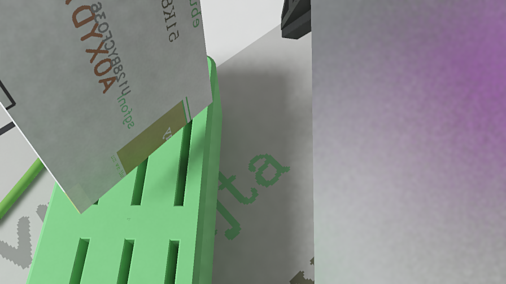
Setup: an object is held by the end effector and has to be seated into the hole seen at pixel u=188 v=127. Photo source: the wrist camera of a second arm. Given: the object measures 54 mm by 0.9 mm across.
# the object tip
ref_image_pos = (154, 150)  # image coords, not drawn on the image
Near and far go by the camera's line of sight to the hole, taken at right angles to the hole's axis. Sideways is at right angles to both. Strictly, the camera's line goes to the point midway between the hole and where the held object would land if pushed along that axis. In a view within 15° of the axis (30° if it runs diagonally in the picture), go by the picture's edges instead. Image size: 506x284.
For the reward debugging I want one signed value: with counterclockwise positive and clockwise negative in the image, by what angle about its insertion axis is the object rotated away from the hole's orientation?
-35.0°
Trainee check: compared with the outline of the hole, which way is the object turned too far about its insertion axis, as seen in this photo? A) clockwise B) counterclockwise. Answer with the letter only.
A
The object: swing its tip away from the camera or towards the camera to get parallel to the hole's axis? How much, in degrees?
Away, 12.7 deg
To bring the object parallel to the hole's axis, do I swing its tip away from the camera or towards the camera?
Away
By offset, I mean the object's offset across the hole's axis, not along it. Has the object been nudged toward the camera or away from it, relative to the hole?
Toward it
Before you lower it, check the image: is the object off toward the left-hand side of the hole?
Yes
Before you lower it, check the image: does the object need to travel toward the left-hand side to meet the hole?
No
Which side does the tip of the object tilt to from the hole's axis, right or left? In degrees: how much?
Left, 4.8 deg
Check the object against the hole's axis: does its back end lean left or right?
Right
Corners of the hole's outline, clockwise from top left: (191, 63), (198, 63), (183, 205), (174, 205)
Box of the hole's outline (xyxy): [174, 63, 198, 205]
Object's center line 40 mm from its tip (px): (116, 35)
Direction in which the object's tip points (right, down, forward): [0.01, 0.66, 0.75]
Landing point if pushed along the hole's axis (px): (160, 162)
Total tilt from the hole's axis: 13.5 deg
